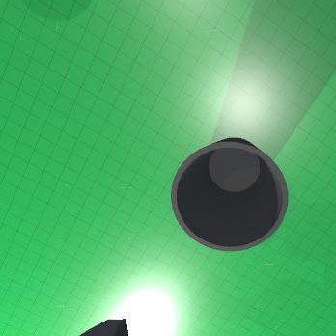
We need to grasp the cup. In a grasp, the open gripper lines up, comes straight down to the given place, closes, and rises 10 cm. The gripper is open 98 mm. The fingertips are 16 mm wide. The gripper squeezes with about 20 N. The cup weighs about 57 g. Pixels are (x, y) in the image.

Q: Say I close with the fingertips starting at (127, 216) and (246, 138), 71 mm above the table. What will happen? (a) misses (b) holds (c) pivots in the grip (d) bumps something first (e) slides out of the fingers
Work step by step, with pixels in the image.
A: Way in: a finger hits the cup at (255, 151).
Answer: d
